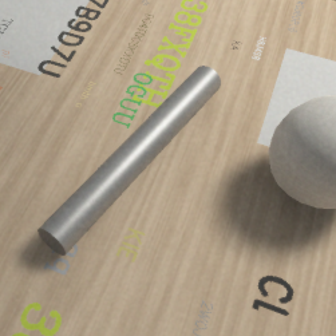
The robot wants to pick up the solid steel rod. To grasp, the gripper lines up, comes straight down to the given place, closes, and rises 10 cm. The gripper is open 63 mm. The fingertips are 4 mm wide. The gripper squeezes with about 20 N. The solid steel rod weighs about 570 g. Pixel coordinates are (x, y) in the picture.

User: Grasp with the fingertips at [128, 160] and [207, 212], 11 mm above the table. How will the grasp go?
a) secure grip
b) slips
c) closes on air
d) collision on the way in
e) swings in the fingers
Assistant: d
